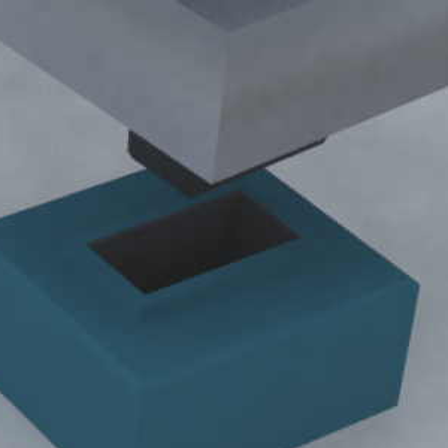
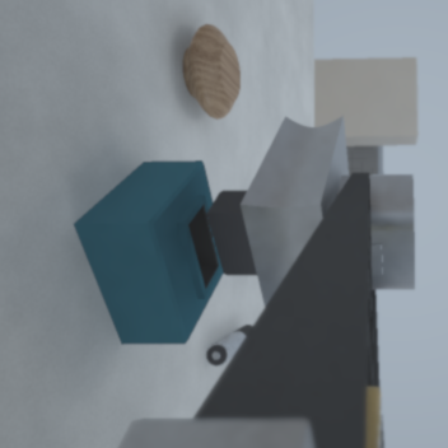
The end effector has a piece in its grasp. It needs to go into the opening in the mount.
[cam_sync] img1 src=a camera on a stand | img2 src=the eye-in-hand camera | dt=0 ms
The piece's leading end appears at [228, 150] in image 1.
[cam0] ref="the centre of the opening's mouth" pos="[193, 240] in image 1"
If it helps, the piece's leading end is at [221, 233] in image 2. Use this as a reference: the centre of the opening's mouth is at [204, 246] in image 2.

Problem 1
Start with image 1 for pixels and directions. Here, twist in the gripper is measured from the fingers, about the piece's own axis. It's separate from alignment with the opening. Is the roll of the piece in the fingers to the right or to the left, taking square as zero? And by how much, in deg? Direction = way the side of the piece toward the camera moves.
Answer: 0°

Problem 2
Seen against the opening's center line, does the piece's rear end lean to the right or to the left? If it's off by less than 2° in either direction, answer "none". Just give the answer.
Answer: none

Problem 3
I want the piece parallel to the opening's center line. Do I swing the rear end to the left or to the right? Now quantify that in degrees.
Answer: 0°

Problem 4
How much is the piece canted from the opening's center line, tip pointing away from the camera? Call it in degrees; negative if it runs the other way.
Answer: 0

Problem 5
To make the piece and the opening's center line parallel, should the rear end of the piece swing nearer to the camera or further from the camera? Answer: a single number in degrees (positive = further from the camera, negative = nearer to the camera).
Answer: 0

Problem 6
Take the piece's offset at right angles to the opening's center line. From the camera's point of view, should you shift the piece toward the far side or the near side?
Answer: The near side

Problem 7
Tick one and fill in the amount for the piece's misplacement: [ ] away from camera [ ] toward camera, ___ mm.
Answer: Away from camera, 9.0 mm

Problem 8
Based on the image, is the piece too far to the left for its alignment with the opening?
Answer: No

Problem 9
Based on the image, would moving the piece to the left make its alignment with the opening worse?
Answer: No

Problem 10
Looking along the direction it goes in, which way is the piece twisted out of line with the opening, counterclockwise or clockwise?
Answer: It's twisted 4° counterclockwise out of line.

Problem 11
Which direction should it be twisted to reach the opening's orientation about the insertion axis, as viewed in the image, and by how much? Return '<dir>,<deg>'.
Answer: clockwise,4
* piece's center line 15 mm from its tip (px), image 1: [239, 52]
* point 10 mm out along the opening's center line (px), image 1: [200, 177]
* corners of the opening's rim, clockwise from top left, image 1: [89, 244], [239, 191], [297, 236], [145, 292]
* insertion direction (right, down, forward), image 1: [-0.02, 0.78, 0.63]
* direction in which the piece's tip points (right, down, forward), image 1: [-0.02, 0.78, 0.63]
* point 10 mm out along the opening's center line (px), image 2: [233, 246]
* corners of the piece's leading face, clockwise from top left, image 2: [219, 192], [234, 250], [223, 273], [206, 213]
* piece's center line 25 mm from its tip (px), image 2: [298, 232]
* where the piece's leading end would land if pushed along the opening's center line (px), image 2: [194, 233]
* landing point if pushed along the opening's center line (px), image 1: [221, 206]
